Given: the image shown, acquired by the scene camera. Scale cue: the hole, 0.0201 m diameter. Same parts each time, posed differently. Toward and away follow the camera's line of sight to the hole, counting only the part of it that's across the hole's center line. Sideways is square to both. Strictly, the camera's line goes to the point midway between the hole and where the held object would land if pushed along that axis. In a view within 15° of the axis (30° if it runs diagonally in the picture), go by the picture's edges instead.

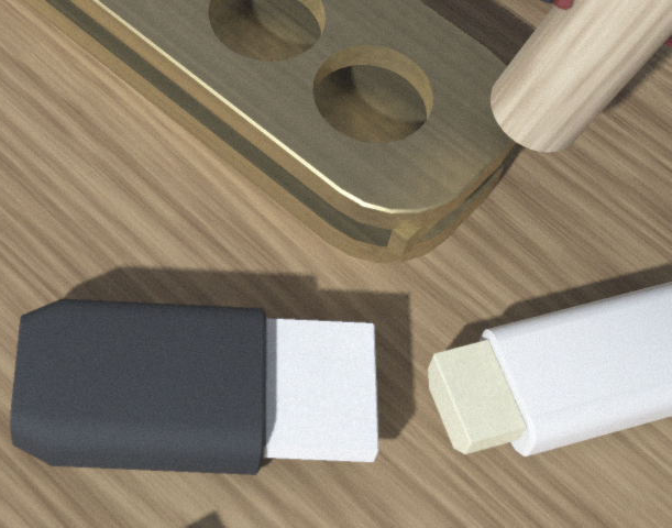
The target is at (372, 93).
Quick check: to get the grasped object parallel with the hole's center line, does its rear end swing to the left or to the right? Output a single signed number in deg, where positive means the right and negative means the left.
-11
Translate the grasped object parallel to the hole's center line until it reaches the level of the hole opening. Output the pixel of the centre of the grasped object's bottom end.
(526, 126)

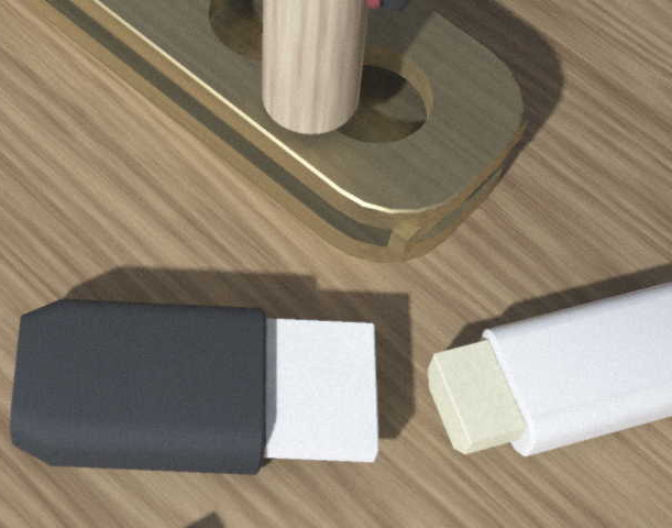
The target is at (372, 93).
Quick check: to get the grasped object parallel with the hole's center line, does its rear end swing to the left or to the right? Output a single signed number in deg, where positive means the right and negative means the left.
5
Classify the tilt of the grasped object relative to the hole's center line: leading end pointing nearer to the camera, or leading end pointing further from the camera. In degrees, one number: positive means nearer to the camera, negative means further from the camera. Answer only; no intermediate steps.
0
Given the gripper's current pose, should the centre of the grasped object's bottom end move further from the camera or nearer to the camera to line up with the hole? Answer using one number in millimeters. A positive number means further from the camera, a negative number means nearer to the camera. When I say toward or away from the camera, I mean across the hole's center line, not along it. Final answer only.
4.9
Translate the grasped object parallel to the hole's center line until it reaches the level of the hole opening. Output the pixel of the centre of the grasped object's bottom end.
(309, 104)

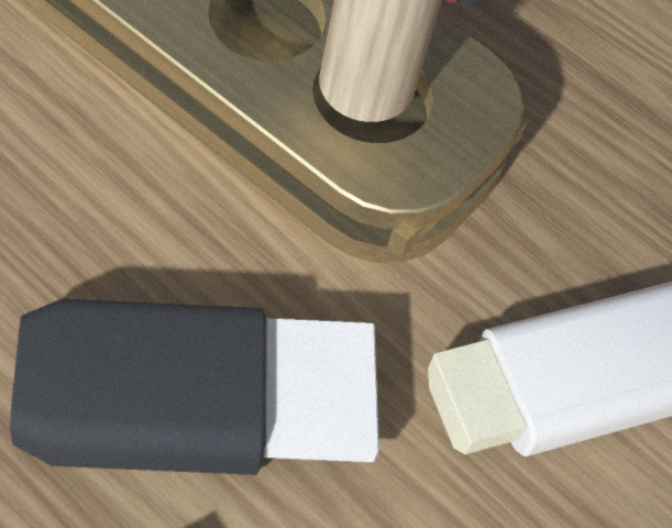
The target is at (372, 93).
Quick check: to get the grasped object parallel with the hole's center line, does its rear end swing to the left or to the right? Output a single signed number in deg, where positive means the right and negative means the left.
0
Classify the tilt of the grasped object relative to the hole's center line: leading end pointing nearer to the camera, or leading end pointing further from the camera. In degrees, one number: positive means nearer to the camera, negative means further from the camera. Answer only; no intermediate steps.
0
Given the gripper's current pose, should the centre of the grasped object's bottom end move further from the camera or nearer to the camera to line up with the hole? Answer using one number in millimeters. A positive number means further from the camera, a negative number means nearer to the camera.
0.0
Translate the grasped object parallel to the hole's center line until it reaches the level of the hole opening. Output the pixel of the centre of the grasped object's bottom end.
(364, 91)

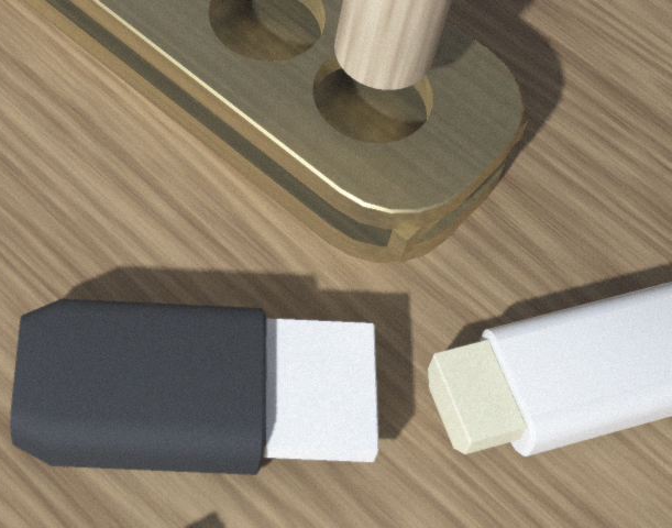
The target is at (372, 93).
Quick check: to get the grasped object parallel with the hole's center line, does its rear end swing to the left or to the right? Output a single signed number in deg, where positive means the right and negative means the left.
0
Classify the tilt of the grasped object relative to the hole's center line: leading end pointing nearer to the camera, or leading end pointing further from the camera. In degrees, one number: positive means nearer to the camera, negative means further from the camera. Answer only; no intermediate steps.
0
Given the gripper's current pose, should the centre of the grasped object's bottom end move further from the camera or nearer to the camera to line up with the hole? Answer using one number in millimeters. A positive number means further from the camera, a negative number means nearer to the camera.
0.0
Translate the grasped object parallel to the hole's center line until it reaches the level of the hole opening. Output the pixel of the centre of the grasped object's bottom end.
(372, 93)

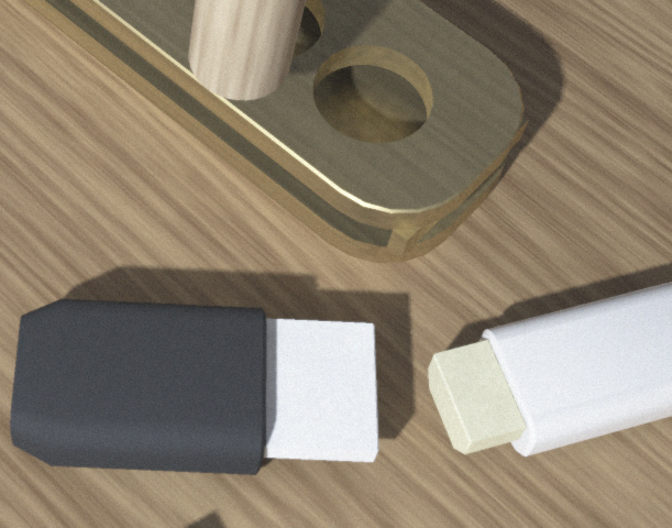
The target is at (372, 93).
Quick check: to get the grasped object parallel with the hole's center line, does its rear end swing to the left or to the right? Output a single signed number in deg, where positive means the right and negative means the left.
-3
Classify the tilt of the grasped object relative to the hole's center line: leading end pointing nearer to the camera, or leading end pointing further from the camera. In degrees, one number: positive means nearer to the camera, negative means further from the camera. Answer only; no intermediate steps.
-1
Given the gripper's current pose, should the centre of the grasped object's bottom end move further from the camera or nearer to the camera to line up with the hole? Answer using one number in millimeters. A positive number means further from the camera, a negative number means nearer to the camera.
8.8
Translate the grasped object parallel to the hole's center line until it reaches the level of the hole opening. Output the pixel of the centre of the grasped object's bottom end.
(232, 112)

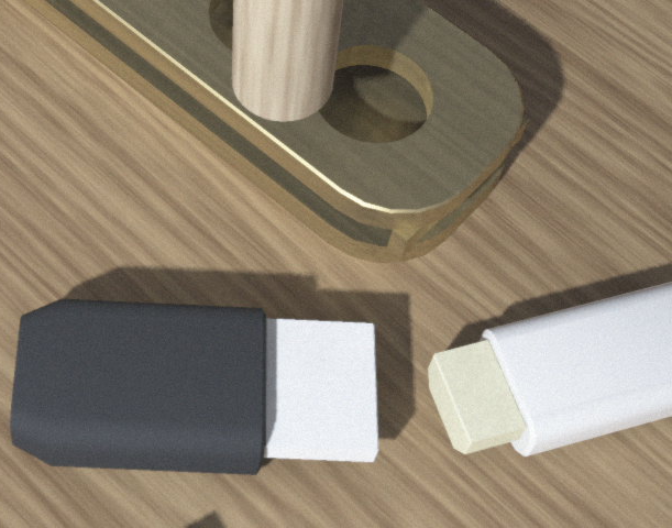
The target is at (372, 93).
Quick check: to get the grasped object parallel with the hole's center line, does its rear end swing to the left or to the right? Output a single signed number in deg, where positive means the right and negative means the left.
3
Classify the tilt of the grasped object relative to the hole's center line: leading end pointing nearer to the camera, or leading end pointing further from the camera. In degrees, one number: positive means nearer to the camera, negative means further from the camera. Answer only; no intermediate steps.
0
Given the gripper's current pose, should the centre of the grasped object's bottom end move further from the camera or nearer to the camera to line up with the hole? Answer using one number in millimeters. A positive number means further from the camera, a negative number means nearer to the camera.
9.9
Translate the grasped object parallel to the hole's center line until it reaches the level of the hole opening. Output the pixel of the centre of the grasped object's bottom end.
(276, 123)
